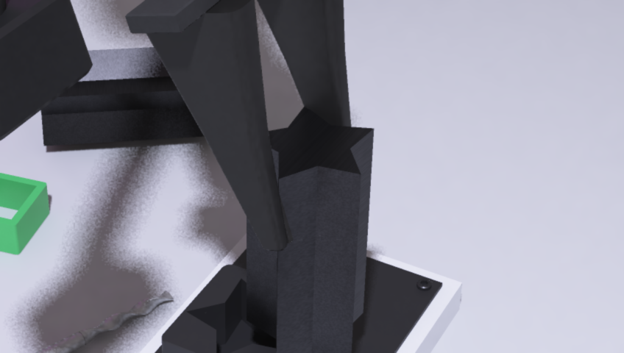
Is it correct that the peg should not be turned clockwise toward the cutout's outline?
Yes
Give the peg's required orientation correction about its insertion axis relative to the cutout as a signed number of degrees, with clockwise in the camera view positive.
-2°
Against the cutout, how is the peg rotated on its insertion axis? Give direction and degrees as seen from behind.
Clockwise 2°
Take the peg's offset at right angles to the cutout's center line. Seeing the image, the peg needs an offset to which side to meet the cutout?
The left
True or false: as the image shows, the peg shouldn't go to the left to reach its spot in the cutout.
False
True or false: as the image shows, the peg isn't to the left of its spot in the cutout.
True
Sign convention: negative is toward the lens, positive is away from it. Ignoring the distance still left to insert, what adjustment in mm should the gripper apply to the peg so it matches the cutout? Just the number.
9.1
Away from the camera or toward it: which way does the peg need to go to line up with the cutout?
away
